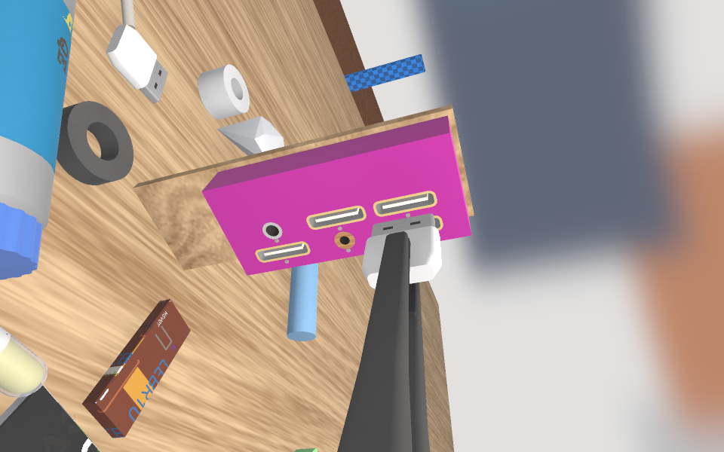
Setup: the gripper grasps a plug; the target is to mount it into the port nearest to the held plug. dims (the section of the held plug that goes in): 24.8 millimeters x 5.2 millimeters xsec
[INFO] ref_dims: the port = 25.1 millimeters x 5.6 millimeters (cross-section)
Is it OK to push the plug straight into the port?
Yes. It's lined up and straight, so guide it straight in.
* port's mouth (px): (404, 204)
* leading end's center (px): (403, 223)
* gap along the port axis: 16 mm
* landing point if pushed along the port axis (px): (405, 204)
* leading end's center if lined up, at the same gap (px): (403, 223)
